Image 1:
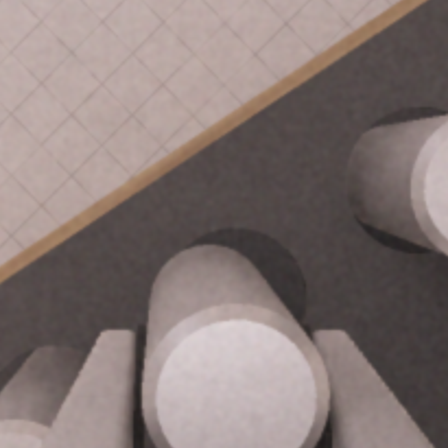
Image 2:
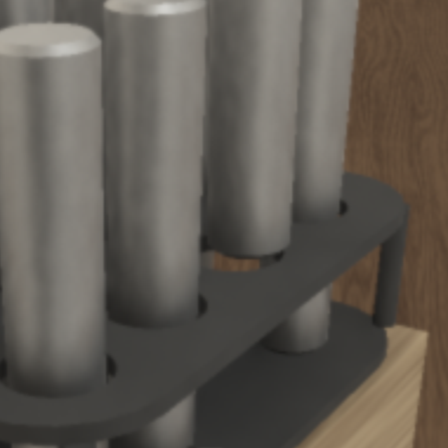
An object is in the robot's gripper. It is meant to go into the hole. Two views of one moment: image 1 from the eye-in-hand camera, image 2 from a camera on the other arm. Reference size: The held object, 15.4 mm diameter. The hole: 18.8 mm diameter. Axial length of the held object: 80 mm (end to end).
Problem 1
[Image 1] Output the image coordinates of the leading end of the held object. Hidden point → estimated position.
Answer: (208, 303)
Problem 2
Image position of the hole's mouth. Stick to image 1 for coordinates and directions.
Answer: (234, 299)
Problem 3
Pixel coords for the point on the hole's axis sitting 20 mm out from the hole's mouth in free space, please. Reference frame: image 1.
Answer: (239, 314)
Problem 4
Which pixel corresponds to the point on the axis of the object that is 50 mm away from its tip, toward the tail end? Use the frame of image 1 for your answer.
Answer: (222, 352)
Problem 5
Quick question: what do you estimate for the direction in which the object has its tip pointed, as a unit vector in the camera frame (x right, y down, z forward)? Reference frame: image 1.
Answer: [0.00, -0.15, 0.99]
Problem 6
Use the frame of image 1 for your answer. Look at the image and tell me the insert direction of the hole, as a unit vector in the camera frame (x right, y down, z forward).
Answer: [0.02, -0.14, 0.99]
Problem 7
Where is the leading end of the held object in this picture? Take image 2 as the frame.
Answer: (248, 246)
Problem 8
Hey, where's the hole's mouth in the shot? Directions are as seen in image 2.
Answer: (232, 251)
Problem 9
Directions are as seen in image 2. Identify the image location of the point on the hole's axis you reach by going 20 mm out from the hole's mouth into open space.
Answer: (237, 145)
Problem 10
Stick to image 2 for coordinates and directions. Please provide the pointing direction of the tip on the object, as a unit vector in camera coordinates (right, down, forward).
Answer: [0.04, 0.84, 0.54]
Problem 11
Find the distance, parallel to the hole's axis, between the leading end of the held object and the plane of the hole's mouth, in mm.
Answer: 0 mm
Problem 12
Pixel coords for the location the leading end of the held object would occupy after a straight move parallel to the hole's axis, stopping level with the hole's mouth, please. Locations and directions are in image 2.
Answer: (248, 247)
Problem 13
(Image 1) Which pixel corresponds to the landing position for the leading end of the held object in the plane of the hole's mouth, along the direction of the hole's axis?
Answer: (208, 302)
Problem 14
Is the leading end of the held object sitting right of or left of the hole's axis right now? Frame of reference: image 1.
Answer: left
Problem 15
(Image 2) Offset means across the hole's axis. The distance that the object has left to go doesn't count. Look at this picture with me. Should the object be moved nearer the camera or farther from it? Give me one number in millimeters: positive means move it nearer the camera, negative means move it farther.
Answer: +2 mm
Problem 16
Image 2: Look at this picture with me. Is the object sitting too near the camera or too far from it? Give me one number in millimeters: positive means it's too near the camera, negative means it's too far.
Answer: -2 mm
